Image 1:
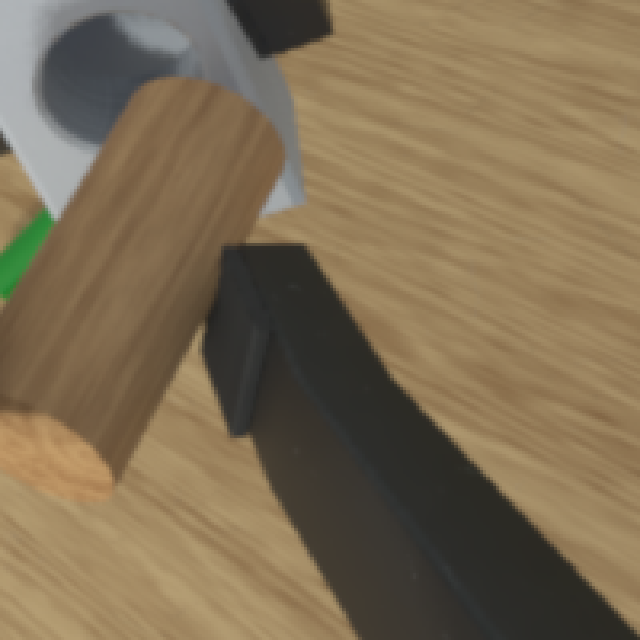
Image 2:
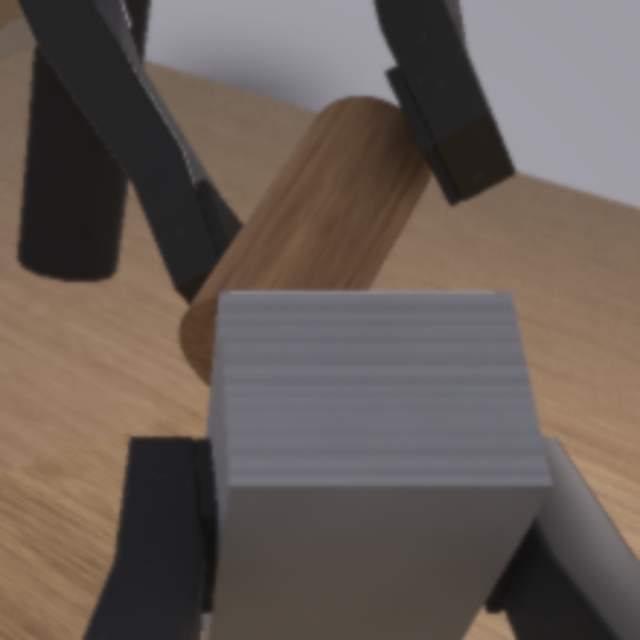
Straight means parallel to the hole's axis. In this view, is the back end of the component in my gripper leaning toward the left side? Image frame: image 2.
No
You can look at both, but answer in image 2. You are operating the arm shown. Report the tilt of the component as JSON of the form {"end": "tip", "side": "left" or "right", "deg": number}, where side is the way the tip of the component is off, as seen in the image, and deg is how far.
{"end": "tip", "side": "left", "deg": 26}
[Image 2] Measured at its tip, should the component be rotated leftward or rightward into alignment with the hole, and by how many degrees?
Rightward, 26°
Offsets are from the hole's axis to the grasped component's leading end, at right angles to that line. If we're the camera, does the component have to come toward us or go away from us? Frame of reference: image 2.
toward us
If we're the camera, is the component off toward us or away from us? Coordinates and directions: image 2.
away from us
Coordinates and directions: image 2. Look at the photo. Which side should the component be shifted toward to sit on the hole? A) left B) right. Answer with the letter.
B
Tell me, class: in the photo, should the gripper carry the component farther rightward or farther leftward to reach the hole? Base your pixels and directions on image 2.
It should carry it farther rightward.
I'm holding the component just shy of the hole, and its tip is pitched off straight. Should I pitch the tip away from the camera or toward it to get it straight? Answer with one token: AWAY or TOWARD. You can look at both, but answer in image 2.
AWAY
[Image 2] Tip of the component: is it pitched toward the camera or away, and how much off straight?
Toward, 8°
